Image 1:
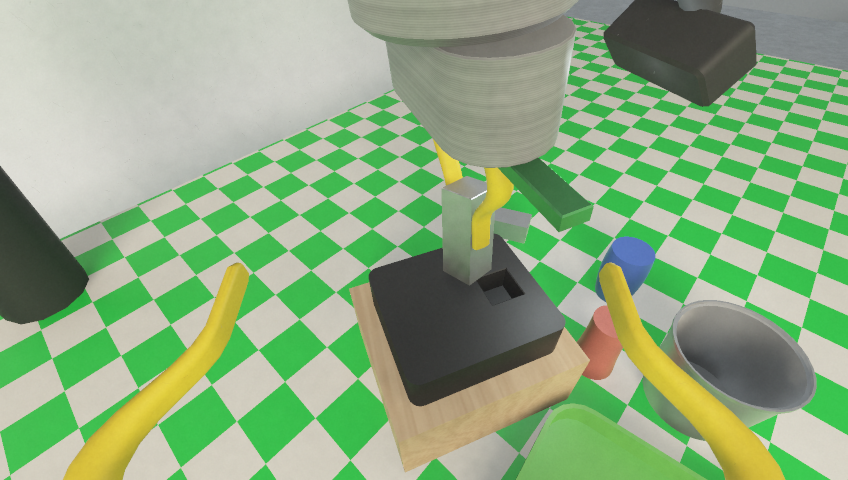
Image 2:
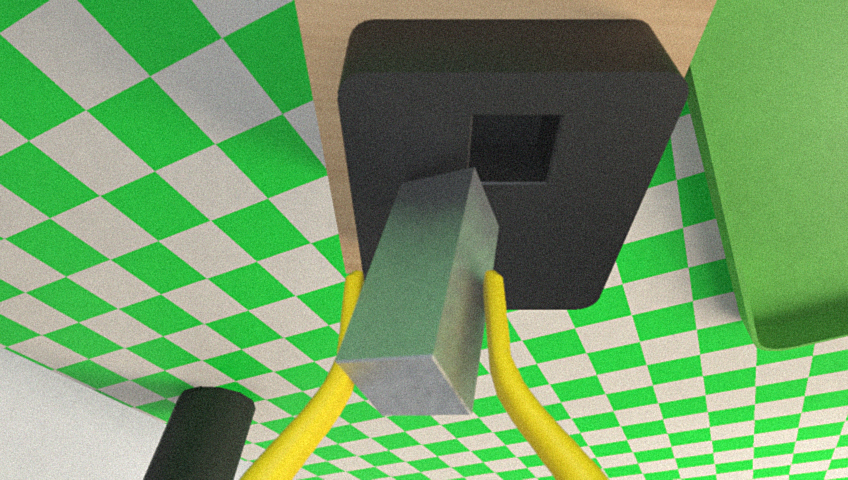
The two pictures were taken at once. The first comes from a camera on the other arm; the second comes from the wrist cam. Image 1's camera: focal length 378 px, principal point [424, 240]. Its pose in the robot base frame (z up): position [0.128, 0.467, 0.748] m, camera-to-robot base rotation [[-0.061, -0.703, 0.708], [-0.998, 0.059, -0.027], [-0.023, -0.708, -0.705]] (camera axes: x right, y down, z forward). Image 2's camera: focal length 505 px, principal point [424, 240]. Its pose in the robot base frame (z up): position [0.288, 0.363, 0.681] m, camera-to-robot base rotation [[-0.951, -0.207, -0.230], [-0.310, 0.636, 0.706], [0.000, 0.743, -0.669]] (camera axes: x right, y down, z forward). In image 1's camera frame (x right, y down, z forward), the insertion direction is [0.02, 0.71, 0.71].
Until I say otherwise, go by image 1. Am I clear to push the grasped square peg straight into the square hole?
Not yet. Tilt the grasped square peg's tail end 4° to the right and 11° toward the viewer, pivoting on its tip. Roll it 23° clockwise, as seen from its tail end. Shift the grasped square peg 17.6 mm to the right and 3.9 mm toward the viewer. Then slide it straight in.
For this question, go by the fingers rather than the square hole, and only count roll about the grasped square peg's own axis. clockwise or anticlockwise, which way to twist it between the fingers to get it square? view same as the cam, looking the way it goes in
clockwise
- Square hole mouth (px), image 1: [499, 285]
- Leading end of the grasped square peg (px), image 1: [467, 270]
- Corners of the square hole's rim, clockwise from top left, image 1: [475, 278], [505, 268], [524, 293], [492, 305]
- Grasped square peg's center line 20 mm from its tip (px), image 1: [467, 238]
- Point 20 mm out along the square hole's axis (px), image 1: [504, 260]
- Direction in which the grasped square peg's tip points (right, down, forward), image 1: [0.05, 0.84, 0.54]
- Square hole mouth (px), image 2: [511, 151]
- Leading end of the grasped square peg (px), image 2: [451, 204]
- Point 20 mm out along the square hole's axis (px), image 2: [523, 216]
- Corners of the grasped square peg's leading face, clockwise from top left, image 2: [401, 182], [474, 166], [499, 225], [431, 237]
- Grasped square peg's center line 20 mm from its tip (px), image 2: [435, 266]
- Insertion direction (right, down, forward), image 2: [0.00, -0.74, 0.67]
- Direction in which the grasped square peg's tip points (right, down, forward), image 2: [0.20, -0.69, 0.70]
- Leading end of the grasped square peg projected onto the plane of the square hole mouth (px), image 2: [450, 193]
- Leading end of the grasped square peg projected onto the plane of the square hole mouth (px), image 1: [466, 275]
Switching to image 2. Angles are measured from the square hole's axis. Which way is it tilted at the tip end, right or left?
right
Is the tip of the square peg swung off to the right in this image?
Yes.
